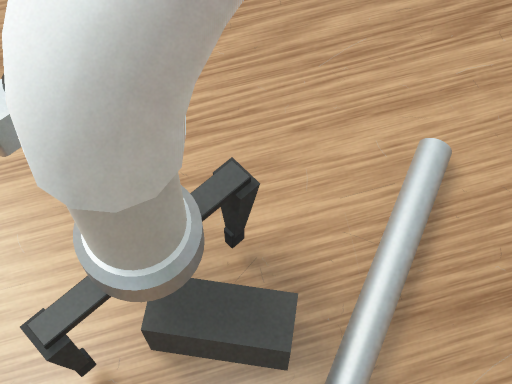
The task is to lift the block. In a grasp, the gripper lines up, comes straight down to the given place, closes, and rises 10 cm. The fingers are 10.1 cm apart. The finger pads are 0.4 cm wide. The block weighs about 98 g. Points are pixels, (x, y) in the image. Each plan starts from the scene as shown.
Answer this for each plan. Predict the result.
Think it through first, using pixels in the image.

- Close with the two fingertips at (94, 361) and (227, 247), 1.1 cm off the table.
Way in: clear.
The fingers overlap it by 3.0 cm from their tips.
They meet a corner or a slope.
That's too steep for friction to hold.
Answer: It slips out as the fingers close.

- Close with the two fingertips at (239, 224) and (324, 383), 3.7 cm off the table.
Way in: clear.
The fingers overlap it by 0.4 cm from their tips.
They meet a corner or a slope.
That's too steep for friction to hold.
Answer: It slips out as the fingers close.

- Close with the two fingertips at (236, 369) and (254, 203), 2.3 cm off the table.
Way in: clear.
The fingers overlap it by 1.8 cm from their tips.
Width at the pads: 3.4 cm
Once gripped, the pads press on it about 10° from head-on.
Weight: about 98 g
Center of mass: (222, 322), 1.1 cm horizontally from the middle of where it's gripped
The pads can hold that.
Answer: It's held firmly, and lifts cleanly.
